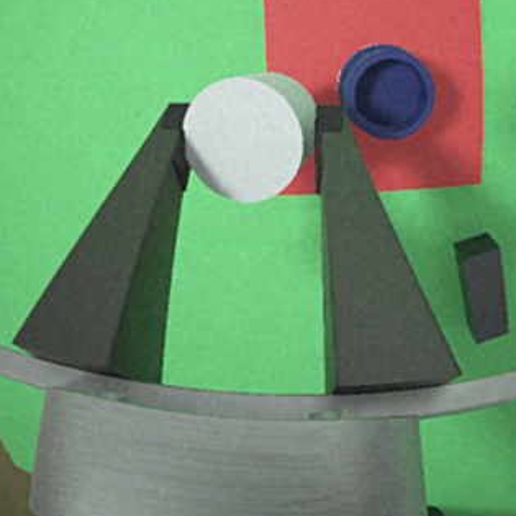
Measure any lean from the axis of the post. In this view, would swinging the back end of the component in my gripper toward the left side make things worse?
Yes
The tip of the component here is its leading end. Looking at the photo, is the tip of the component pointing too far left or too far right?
It's pointing too far right.
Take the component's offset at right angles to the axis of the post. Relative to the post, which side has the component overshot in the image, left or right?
Left
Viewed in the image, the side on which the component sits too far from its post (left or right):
Left
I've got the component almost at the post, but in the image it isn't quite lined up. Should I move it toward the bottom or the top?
top
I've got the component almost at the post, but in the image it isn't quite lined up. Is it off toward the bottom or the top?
bottom
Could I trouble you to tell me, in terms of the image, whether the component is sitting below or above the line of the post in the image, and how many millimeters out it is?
Below, 9 mm
